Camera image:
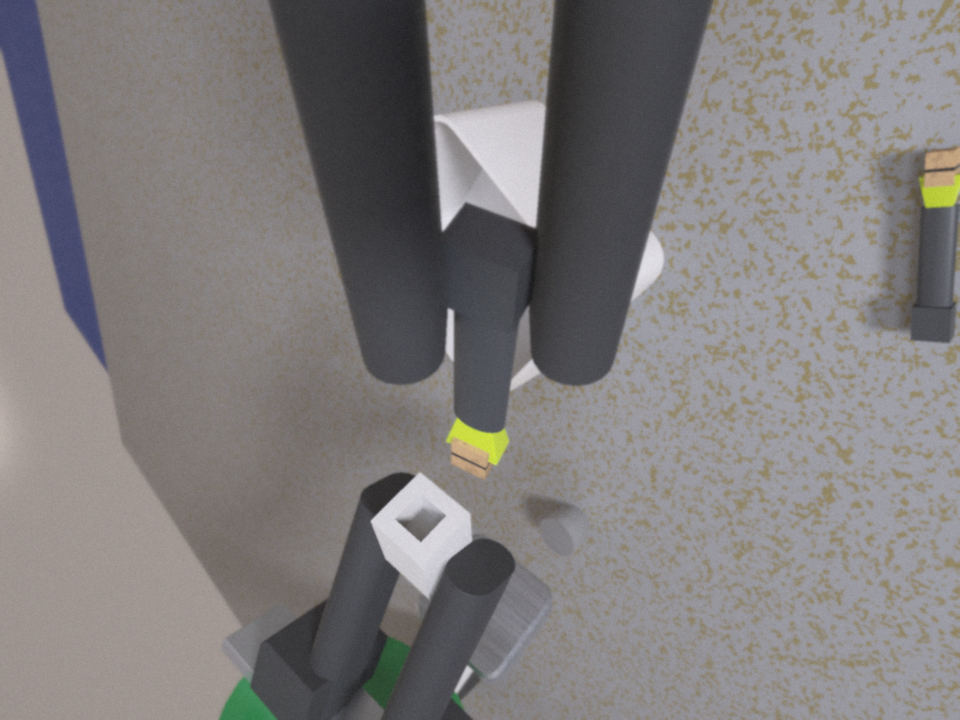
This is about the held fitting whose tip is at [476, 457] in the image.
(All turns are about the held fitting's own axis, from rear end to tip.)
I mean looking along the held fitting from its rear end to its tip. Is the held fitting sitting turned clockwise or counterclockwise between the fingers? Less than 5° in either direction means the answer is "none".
clockwise
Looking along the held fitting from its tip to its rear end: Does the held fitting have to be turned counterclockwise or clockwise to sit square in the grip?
clockwise
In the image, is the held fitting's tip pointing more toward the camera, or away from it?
away
